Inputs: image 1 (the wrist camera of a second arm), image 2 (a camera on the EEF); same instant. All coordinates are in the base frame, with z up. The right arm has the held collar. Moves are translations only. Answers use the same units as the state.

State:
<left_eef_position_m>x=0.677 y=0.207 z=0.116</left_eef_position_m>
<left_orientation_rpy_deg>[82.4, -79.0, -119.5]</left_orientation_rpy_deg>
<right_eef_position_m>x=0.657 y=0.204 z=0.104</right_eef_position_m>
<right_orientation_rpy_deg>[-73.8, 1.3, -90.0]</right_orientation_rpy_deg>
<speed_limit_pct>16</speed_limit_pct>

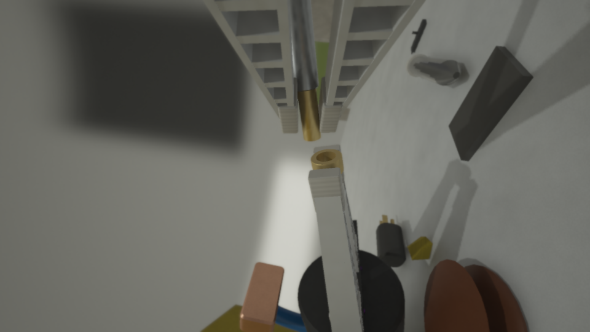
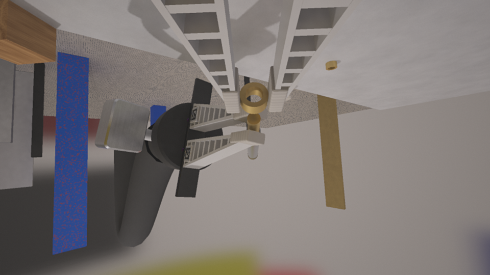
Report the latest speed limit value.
16%
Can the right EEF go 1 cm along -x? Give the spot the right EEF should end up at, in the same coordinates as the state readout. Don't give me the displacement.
x=0.647 y=0.204 z=0.104
